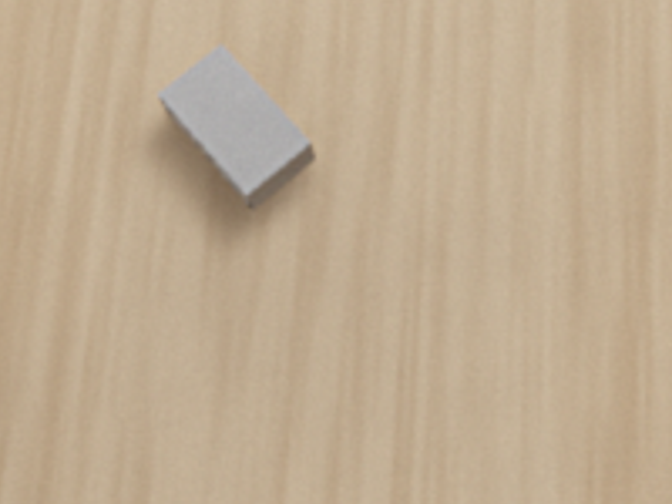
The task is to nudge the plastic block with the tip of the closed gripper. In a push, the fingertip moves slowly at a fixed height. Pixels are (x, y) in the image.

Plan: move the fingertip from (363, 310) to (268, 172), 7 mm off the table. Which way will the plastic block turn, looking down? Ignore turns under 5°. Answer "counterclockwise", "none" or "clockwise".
none

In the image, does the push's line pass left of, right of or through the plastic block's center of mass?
Through it

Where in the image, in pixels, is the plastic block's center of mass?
(237, 126)
